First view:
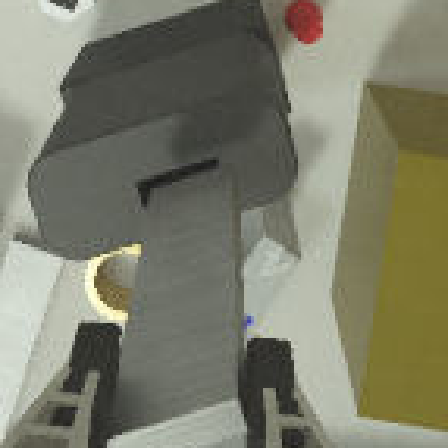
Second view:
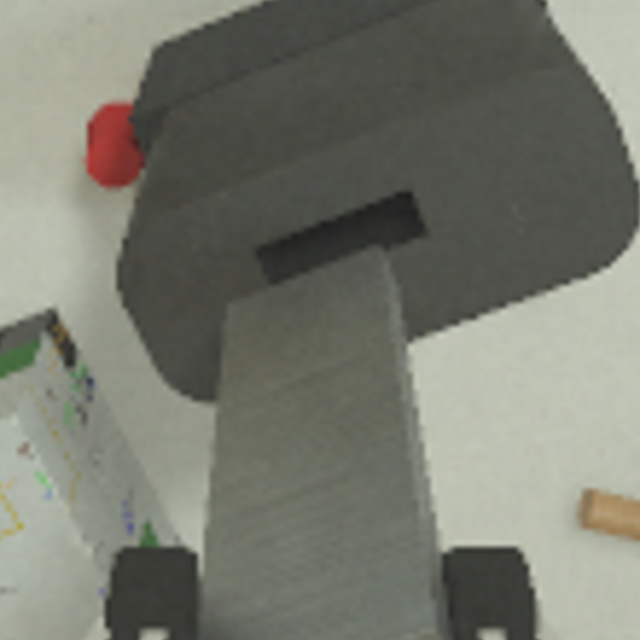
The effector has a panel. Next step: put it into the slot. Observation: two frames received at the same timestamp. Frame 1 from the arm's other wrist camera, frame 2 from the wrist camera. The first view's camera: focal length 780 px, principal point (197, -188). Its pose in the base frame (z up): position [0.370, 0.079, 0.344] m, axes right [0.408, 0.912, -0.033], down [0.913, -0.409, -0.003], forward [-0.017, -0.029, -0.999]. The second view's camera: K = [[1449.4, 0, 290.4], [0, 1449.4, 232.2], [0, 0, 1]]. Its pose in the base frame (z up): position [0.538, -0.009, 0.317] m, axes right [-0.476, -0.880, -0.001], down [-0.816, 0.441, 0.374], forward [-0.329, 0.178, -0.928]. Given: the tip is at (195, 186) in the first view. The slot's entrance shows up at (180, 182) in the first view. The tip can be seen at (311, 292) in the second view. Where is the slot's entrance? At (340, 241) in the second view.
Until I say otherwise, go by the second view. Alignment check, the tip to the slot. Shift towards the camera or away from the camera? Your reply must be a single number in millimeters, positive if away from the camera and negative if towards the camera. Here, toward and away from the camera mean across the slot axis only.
-3.6
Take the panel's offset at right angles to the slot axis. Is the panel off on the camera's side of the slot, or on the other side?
the other side
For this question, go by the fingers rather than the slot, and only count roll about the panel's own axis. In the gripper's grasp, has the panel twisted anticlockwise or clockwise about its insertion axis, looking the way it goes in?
Anticlockwise
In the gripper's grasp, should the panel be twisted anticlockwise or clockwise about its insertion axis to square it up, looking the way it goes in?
Clockwise
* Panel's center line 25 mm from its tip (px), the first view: (191, 235)
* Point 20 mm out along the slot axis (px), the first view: (176, 217)
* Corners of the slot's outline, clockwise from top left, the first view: (134, 182), (217, 156), (225, 182), (143, 208)
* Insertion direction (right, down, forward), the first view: [0.03, 0.00, 1.00]
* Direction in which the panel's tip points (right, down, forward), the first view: [0.03, 0.00, 1.00]
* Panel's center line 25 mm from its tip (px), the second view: (314, 373)
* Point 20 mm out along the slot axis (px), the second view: (345, 297)
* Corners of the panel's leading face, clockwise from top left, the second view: (227, 303), (379, 243), (396, 281), (245, 340)
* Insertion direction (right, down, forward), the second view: [0.00, -0.37, 0.93]
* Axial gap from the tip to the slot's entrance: 9.9 mm
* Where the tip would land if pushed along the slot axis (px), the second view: (310, 265)
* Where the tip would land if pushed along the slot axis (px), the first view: (196, 170)
